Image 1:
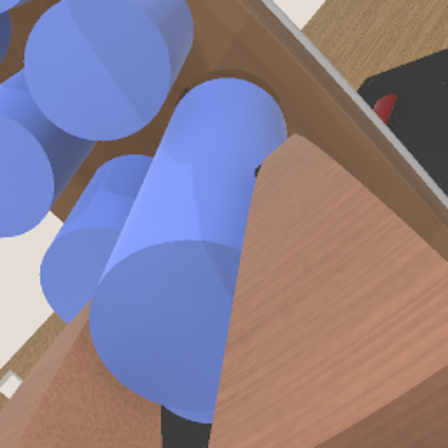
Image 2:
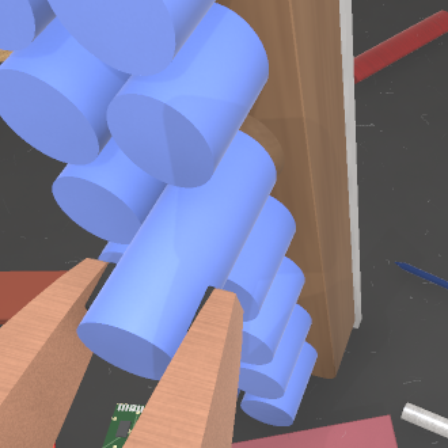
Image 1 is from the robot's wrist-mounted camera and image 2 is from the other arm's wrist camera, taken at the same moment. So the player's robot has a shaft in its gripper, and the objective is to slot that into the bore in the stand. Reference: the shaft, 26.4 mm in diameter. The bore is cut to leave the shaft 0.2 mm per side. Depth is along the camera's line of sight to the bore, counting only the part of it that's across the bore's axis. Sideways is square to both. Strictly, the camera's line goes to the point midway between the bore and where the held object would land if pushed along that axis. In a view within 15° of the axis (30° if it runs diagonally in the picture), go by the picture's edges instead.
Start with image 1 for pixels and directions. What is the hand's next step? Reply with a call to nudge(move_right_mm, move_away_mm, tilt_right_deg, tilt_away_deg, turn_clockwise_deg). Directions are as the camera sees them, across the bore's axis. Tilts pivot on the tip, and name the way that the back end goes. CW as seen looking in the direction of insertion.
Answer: nudge(-0.1, 0.0, 0, 0, 0)
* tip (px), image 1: [227, 135]
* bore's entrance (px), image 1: [229, 125]
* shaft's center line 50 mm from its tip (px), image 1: [210, 244]
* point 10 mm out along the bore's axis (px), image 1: [226, 139]
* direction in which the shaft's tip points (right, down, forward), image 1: [0.16, -0.26, 0.95]
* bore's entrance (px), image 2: [244, 147]
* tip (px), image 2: [236, 162]
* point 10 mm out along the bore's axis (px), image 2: [232, 168]
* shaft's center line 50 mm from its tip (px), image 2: [167, 284]
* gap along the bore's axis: 7.0 mm
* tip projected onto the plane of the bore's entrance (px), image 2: [244, 148]
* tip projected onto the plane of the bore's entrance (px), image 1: [229, 125]
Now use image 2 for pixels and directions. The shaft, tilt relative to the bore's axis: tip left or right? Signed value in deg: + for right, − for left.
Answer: 0
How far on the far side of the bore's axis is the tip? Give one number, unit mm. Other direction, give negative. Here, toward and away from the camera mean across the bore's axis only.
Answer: 0.1
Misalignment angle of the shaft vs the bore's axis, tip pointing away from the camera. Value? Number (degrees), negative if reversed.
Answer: 0
